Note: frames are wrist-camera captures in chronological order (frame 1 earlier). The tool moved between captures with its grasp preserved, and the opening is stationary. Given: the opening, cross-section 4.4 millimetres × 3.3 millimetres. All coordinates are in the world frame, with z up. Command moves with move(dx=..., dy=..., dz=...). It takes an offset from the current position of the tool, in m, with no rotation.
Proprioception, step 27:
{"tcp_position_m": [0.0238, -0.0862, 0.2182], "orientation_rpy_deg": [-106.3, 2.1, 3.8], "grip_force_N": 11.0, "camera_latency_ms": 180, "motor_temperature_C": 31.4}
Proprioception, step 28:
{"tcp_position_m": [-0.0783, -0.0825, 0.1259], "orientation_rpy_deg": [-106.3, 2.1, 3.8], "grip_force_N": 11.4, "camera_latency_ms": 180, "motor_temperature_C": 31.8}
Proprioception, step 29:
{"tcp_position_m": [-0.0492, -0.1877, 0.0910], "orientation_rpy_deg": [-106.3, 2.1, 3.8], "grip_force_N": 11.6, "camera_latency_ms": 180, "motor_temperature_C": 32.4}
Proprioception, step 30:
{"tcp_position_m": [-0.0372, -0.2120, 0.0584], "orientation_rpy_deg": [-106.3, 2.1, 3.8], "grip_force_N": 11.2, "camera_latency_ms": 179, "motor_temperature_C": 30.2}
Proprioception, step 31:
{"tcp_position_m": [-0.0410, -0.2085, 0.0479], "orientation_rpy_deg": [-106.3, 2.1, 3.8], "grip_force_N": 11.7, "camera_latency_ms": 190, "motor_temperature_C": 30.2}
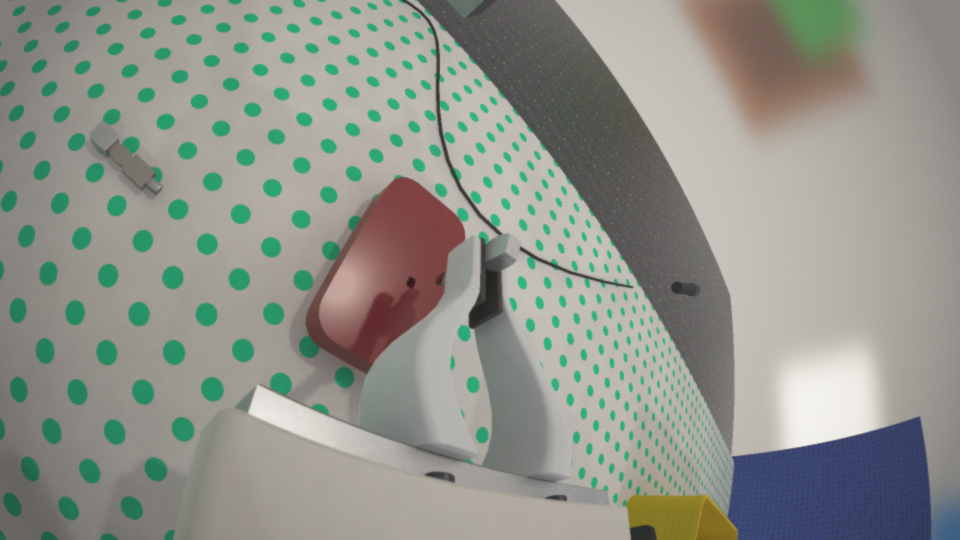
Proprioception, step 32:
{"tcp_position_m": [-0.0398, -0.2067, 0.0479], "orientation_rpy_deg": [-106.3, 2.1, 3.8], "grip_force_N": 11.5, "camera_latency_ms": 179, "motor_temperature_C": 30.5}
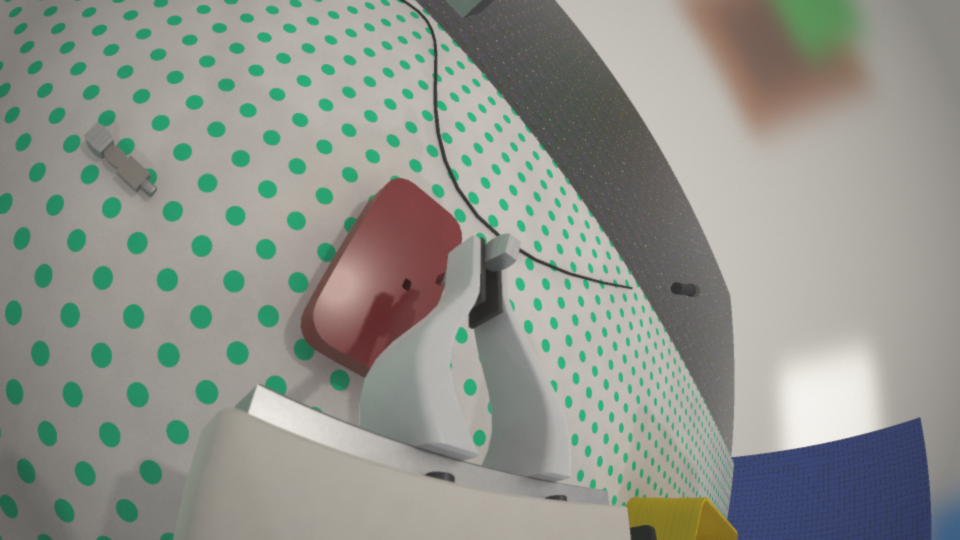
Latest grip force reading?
11.5 N
